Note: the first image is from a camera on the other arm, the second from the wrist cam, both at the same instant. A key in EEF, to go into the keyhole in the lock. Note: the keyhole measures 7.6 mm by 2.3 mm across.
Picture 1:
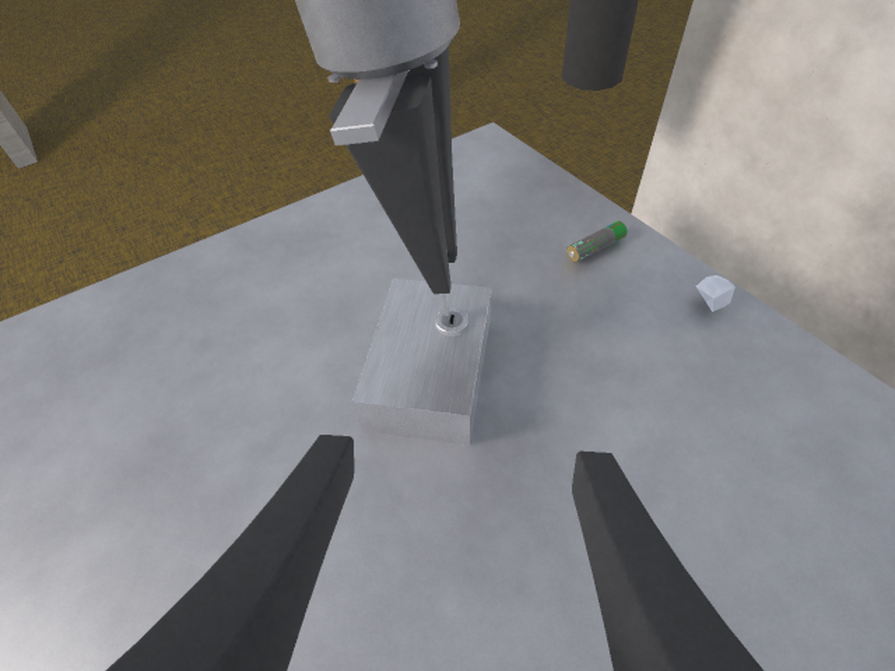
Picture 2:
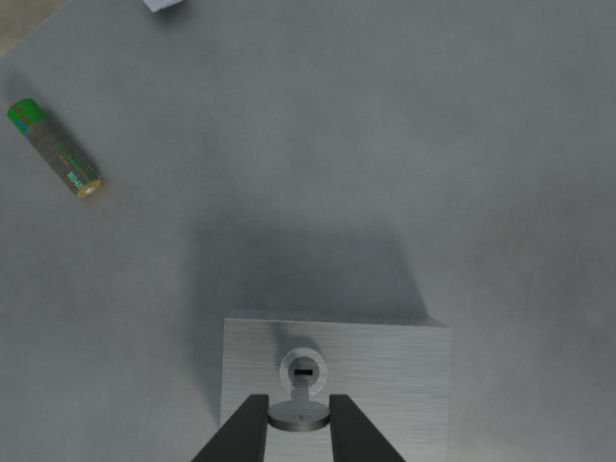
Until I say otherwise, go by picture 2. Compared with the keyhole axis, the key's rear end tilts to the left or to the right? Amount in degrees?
Left, 2°
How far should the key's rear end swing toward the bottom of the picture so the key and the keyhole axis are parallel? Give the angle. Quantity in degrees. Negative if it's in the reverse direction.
-2
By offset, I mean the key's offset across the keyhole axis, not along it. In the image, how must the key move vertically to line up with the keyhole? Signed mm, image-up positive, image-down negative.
+3 mm
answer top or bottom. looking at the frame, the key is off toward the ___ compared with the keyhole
bottom
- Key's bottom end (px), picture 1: (447, 314)
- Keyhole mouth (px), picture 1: (451, 319)
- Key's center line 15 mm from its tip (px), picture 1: (445, 297)
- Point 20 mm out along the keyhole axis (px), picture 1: (450, 297)
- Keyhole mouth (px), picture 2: (303, 372)
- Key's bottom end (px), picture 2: (299, 380)
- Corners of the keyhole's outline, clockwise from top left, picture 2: (294, 369), (312, 369), (312, 375), (294, 374)
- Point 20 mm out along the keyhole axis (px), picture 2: (305, 385)
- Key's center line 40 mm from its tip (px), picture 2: (298, 416)
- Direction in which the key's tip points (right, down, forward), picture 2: [-0.02, 0.00, 1.00]
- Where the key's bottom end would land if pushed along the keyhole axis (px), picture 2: (298, 379)
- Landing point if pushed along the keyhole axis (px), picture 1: (447, 316)
